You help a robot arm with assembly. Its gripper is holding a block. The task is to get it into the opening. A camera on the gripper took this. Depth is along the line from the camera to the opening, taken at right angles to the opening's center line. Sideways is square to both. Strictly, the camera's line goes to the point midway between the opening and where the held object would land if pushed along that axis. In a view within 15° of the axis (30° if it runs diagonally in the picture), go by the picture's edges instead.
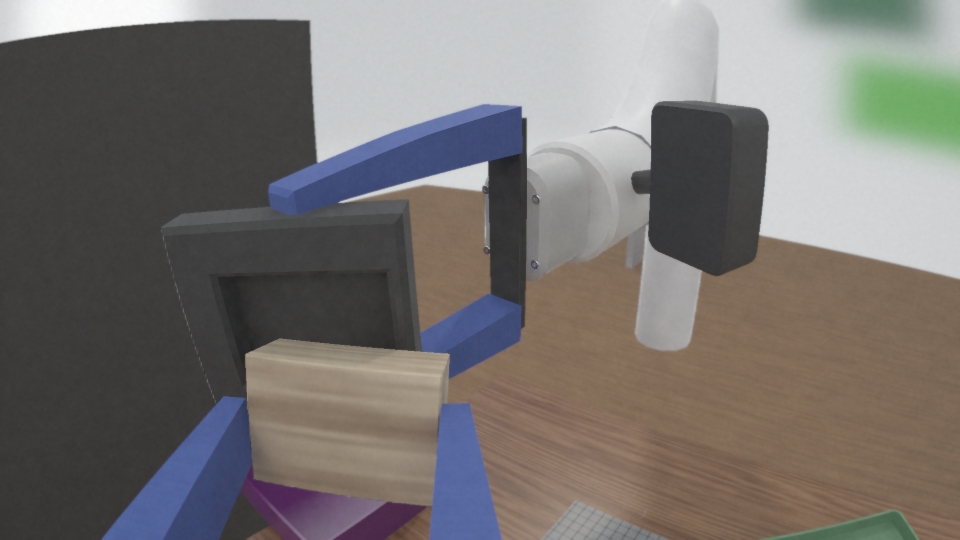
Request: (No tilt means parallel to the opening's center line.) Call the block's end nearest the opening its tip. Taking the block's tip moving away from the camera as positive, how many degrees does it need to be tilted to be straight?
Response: -19°
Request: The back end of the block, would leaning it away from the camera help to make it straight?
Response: Yes
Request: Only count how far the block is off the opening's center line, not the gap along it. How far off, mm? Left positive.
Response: -25.3 mm
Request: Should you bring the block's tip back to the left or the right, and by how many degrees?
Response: The left, 11°
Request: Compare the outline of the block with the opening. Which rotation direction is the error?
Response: Clockwise
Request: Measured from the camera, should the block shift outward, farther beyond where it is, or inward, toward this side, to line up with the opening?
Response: Inward
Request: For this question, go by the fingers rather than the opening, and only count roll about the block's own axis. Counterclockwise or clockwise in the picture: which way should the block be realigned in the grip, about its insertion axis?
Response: counterclockwise
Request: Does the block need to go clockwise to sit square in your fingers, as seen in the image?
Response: No
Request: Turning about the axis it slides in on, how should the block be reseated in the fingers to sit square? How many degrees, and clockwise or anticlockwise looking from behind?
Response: 5 degrees anticlockwise
